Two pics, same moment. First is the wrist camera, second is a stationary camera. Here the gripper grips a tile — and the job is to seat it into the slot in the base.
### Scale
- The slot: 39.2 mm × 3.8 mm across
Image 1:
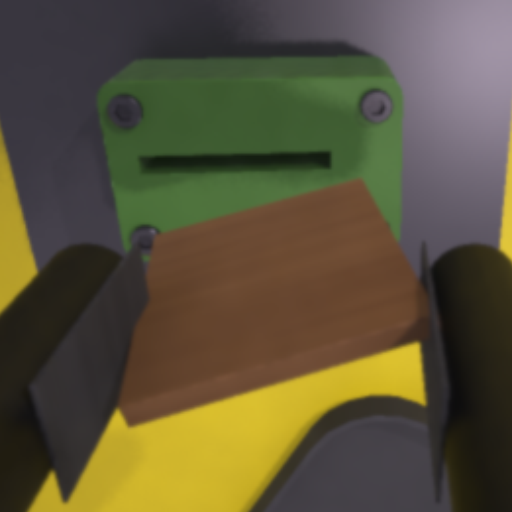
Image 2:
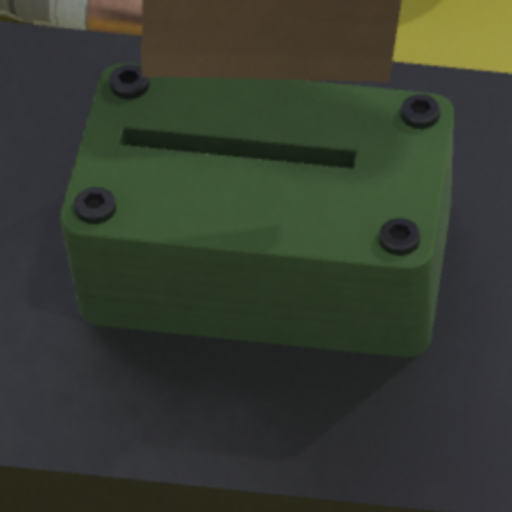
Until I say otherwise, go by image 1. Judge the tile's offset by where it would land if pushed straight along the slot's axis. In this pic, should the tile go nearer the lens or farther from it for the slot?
Nearer
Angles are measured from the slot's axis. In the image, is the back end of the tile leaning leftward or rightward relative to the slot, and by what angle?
Rightward, 6°
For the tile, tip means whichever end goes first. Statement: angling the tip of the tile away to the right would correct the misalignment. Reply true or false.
true
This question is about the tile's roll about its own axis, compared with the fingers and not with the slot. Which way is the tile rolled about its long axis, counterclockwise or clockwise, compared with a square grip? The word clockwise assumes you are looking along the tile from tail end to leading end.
Counterclockwise
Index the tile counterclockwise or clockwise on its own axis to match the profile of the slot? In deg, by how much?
Clockwise, 12 degrees
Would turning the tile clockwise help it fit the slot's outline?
Yes.
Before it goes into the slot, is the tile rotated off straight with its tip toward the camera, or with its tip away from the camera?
It's rotated with its tip away from the camera.
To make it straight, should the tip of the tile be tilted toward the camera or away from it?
The tip should be tilted 2° toward the camera.
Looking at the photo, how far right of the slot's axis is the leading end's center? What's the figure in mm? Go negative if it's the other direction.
6.9
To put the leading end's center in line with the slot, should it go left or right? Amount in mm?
Left, 6.9 mm
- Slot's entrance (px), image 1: [235, 163]
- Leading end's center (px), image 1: [261, 213]
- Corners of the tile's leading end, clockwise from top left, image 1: [155, 234], [361, 177], [365, 193], [161, 250]
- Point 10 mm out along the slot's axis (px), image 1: [231, 179]
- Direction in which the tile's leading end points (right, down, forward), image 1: [-0.19, -0.45, 0.87]
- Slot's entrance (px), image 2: [237, 147]
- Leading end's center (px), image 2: [266, 72]
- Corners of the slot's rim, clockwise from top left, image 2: [122, 126], [356, 150], [353, 167], [118, 143]
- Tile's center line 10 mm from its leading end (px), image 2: [270, 26]
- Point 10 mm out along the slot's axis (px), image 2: [233, 105]
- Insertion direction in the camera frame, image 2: [-0.05, 0.57, 0.82]
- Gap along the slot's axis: 21.3 mm
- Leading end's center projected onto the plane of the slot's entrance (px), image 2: [273, 163]
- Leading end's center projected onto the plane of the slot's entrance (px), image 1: [267, 175]
